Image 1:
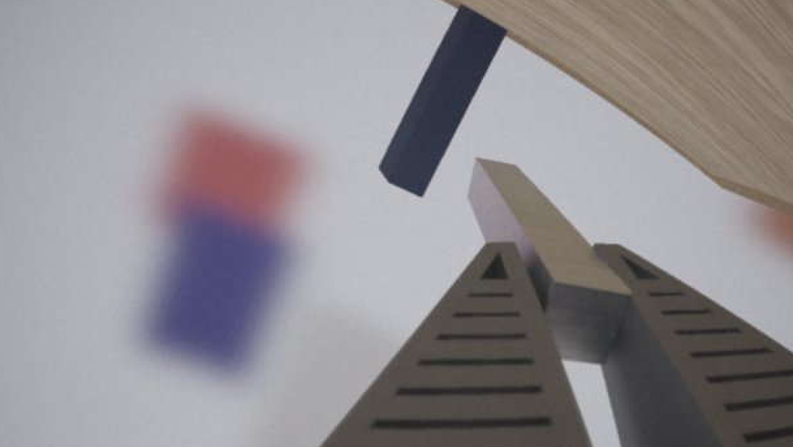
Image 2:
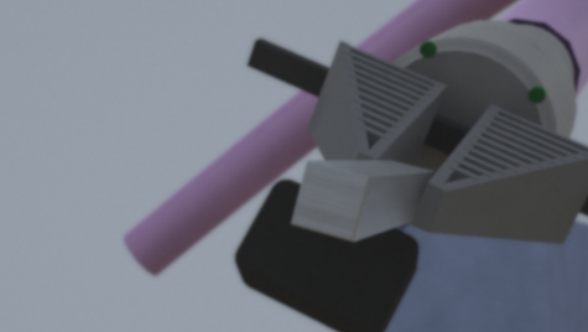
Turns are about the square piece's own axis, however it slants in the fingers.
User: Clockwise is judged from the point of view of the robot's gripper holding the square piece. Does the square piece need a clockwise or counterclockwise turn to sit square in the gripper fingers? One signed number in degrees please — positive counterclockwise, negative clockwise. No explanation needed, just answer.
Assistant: 10
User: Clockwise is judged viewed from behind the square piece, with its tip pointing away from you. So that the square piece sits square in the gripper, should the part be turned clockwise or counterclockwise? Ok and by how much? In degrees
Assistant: Counterclockwise, 10°
